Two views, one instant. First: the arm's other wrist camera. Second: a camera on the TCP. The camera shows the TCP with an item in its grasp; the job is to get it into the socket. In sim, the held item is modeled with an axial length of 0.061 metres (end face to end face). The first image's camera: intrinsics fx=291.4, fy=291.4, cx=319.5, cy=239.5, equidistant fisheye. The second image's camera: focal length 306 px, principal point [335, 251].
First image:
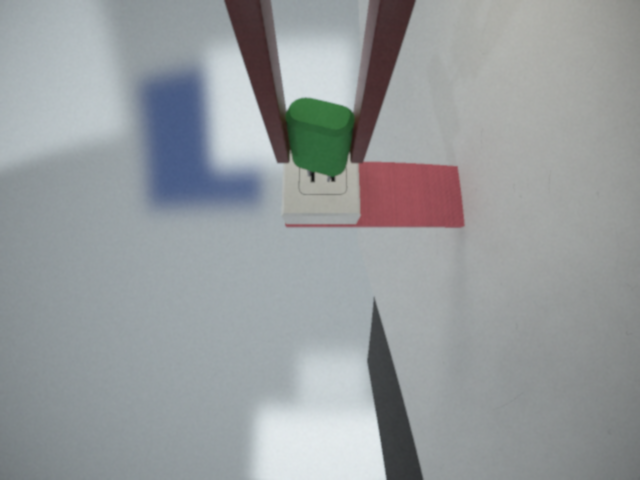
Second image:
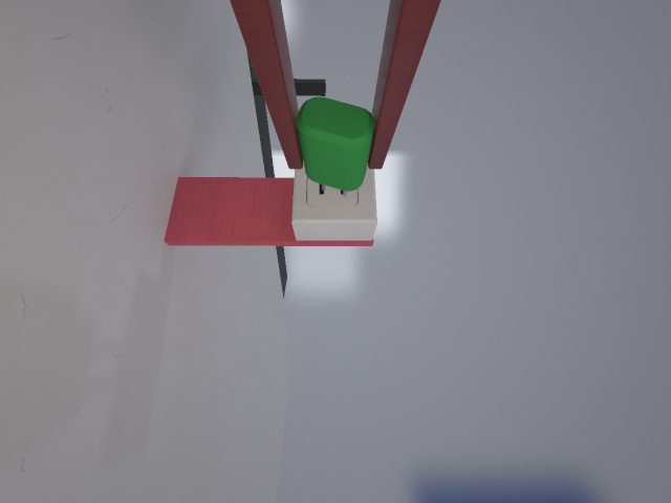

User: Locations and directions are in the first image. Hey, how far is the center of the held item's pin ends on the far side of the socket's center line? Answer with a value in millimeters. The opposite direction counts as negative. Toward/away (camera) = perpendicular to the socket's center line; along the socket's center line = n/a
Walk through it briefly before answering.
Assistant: The first image: tip at [319, 175], socket at [322, 176]
The second image: tip at [335, 189], socket at [332, 188]
Let g be the gap along the axis, d the offset away from the first image's camera, and s the offset to the right in the first image
s ≈ -1.8 mm
In the first image it looks 0.7 mm out along the axis: 0.36 g + 0.93 d + 0.01 s = 0.7
In the second image it looks -0.1 mm out along the axis: 0.55 g - 0.84 d - 0.01 s = -0.1
Solving: g = 0.6 mm, d = 0.5 mm
=> 0.5
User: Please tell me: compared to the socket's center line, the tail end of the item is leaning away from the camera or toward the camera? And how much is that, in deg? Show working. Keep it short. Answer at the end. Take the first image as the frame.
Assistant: Tip at [319, 175]
50 mm back along its center line: [319, 126]
If it were straight, that would be at [318, 136]
The difference has a component of 10.2 px away from the camera
At about 1.81 px/mm, that's 10.2 / 1.81 = 5.6 mm
Its tail end leans asin(5.6 / 50) = 6° that way, so its tip points toward the camera
=> 6° away
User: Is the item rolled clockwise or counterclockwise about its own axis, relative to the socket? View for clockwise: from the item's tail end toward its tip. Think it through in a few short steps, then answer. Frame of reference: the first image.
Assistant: Across its tip, its midline runs from [309, 172] to [330, 178]
Matched to the socket, that would run from [308, 175] to [331, 175]
So it's rolled about 18° clockwise
=> clockwise
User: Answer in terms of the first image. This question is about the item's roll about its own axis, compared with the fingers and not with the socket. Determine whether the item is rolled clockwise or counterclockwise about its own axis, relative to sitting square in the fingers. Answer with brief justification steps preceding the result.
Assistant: Across its tip, its midline runs from [309, 172] to [330, 178]
Square in the fingers, that would run from [308, 175] to [331, 175]
So it's rolled about 18° clockwise
=> clockwise
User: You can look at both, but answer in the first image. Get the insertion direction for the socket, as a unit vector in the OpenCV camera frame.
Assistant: [0.01, 0.15, 0.99]
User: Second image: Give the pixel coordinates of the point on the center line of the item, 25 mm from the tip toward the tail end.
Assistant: [335, 166]
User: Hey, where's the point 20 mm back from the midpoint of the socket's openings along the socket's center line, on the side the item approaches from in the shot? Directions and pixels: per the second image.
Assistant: [332, 167]
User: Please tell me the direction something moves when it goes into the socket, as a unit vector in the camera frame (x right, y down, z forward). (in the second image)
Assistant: [-0.01, 0.37, 0.93]
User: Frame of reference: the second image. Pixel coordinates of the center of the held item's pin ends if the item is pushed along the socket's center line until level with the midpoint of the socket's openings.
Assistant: [335, 189]
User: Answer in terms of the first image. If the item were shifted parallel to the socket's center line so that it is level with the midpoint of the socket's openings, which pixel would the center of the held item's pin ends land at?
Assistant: [319, 175]
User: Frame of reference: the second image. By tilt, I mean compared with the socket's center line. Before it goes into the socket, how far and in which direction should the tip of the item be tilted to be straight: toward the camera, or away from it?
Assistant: 6° toward the camera
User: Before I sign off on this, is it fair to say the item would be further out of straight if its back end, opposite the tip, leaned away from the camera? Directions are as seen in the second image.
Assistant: No
